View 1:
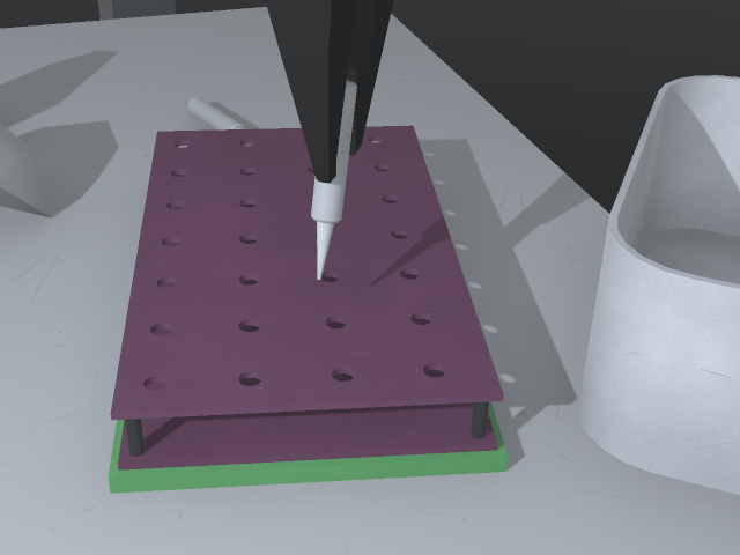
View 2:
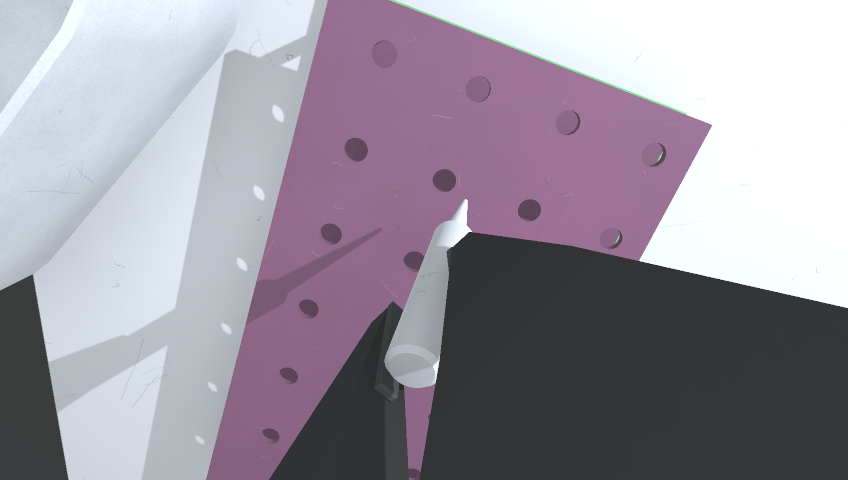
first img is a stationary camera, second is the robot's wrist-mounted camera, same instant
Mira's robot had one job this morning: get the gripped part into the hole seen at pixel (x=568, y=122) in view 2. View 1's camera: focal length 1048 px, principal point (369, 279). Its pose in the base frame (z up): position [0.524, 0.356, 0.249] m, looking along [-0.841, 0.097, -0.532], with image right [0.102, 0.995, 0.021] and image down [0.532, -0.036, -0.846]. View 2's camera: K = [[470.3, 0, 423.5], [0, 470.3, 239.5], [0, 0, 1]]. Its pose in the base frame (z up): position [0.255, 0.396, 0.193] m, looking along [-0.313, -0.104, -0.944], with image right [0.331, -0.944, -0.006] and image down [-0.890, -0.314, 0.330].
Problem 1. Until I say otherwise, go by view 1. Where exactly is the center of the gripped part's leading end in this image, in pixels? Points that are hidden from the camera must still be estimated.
(319, 279)

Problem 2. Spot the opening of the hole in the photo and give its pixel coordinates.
(250, 378)

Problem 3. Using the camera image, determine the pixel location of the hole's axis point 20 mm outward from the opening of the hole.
(247, 327)

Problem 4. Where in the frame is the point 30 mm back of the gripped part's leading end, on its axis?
(329, 192)

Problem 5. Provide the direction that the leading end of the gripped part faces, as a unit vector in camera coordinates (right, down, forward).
[-0.12, 0.95, 0.28]

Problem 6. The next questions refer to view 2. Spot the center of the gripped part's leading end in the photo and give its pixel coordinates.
(465, 201)

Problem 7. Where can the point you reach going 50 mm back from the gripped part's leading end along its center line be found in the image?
(430, 310)

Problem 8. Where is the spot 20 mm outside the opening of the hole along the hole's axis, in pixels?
(589, 129)

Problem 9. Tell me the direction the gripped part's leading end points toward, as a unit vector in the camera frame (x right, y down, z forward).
[0.21, -0.51, 0.84]

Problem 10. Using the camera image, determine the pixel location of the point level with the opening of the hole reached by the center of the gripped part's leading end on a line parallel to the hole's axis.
(461, 187)

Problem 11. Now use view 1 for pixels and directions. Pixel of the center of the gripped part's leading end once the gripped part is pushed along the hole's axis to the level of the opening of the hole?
(319, 322)

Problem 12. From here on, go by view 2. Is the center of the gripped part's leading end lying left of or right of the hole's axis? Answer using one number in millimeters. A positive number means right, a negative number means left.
-32

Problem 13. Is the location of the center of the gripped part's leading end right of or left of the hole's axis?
left

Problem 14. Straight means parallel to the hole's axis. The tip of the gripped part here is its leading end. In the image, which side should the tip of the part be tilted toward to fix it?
Left

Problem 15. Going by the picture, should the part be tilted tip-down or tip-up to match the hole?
tip-down

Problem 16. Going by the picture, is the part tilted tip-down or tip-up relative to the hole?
tip-up

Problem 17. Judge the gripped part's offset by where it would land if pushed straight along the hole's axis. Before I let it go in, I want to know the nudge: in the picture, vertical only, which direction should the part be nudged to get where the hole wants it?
Up

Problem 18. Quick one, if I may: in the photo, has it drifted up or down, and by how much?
Down, 20 mm
